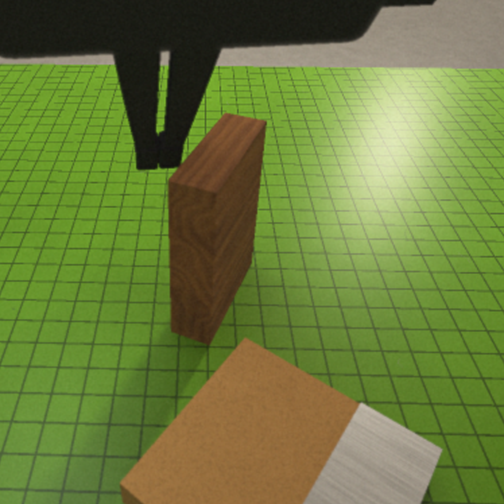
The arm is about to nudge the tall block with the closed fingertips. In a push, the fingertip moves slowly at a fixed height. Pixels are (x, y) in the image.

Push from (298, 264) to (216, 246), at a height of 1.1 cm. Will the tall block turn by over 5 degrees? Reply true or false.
true
